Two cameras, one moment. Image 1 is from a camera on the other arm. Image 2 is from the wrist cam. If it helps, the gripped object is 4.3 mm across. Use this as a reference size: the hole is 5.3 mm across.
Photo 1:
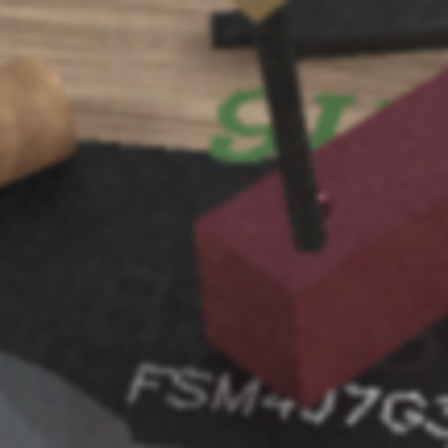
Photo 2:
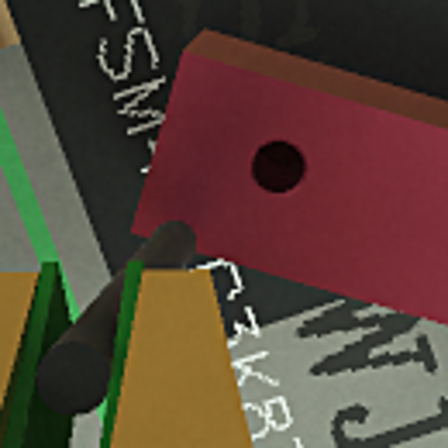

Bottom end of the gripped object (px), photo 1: [310, 242]
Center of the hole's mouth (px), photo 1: [309, 208]
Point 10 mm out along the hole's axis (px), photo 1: [305, 147]
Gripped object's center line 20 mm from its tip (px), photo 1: [286, 111]
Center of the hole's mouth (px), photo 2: [277, 168]
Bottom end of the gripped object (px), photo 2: [174, 242]
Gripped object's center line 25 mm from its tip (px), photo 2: [138, 291]
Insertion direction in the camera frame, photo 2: [0.00, -0.13, 0.99]
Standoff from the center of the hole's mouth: 4.4 mm
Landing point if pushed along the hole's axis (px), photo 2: [179, 230]
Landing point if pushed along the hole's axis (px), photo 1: [312, 269]
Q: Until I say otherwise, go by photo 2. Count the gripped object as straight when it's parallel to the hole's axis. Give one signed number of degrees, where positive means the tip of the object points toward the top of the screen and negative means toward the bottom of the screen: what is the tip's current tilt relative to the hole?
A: -6
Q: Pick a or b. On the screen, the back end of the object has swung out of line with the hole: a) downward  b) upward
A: b
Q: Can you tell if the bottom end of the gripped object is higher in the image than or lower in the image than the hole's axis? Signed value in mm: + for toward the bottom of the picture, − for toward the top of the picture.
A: 6.3
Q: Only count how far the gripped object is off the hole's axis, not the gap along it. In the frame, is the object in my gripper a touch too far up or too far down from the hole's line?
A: down
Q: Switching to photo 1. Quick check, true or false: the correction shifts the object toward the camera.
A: False
